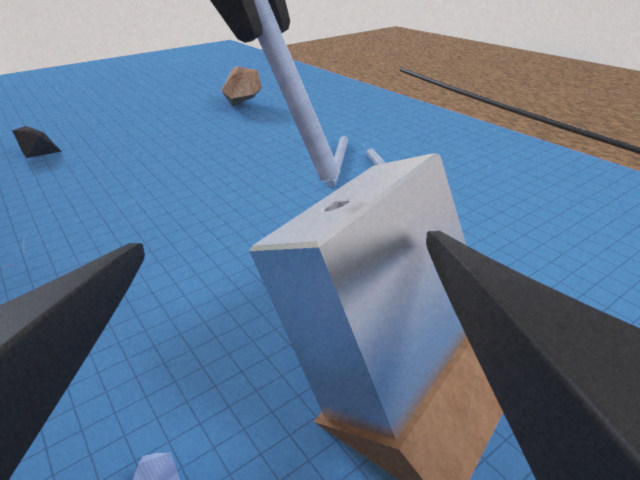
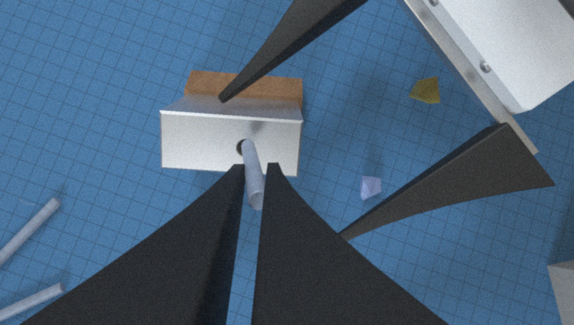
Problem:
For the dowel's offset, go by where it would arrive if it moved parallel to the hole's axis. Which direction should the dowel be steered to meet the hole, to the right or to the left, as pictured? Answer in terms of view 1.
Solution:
It should be steered to the left.
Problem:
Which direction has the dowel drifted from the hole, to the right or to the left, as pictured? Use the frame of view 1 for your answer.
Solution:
It has drifted to the right.
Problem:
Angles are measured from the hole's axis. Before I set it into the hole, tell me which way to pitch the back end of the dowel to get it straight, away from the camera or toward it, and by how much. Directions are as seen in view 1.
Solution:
Away from the camera by 7°
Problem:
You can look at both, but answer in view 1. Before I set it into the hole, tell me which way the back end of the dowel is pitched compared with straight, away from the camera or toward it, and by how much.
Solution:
Toward the camera by 7°
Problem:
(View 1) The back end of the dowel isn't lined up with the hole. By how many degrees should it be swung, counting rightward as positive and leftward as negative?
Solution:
+3°
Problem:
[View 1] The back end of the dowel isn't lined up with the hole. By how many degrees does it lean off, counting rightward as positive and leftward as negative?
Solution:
-3°
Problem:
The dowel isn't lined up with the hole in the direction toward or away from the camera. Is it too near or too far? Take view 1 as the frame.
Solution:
Too near
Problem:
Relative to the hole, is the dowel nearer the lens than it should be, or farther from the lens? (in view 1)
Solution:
Nearer
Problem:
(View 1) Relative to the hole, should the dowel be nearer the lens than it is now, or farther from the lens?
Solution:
Farther
